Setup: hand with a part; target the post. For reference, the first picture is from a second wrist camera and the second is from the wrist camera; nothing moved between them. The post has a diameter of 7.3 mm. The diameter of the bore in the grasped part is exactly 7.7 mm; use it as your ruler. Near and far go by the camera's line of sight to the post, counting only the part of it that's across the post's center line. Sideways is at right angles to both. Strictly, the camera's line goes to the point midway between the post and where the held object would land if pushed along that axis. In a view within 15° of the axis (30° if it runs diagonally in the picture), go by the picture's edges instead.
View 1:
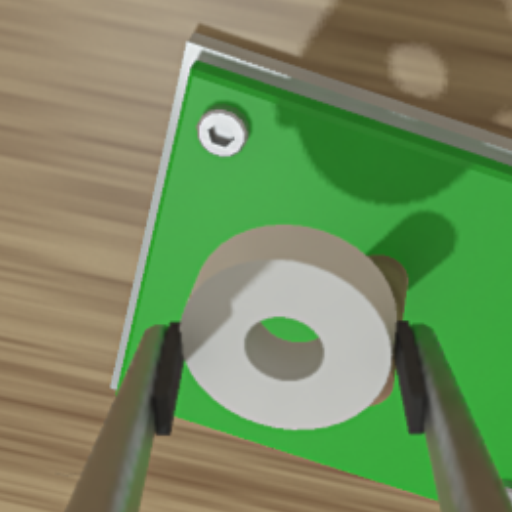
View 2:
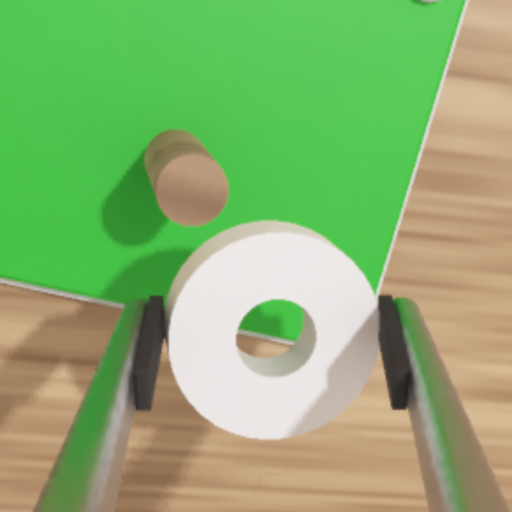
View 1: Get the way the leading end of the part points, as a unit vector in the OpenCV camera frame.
[0.16, -0.62, 0.77]

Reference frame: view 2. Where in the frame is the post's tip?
(192, 190)

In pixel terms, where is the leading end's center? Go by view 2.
(265, 320)

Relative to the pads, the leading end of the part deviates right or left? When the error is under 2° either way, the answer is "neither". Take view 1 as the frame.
right

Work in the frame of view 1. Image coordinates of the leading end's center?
(294, 311)

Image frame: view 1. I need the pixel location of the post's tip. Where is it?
(360, 380)

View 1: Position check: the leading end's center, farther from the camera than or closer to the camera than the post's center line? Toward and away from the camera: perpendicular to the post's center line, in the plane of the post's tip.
closer

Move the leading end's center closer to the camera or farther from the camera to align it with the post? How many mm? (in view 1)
farther, 11.1 mm

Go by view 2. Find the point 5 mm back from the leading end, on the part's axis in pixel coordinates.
(274, 335)

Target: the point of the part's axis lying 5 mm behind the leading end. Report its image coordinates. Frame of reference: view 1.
(286, 342)

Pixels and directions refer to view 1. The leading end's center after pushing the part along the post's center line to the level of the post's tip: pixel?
(303, 281)

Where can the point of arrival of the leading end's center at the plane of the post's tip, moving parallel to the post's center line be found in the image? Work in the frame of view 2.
(257, 305)

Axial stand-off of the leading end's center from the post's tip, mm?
5.4 mm
